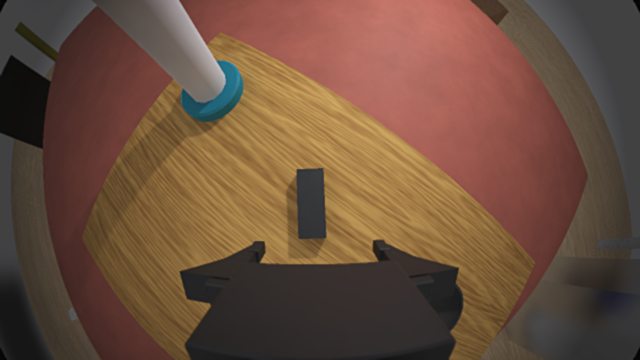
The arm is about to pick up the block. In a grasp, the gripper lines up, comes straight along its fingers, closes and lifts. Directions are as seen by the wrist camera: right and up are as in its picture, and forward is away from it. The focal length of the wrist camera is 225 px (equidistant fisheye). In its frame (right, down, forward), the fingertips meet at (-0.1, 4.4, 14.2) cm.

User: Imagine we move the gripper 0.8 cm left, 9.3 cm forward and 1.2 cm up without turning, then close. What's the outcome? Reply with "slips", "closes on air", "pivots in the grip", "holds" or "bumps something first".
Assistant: holds

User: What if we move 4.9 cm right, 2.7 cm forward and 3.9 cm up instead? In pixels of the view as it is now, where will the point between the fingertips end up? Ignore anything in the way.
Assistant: (382, 186)

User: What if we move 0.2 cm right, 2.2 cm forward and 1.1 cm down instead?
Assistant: (321, 252)

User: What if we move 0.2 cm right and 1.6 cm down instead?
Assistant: (322, 270)

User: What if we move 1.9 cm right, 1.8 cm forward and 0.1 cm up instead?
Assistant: (345, 238)
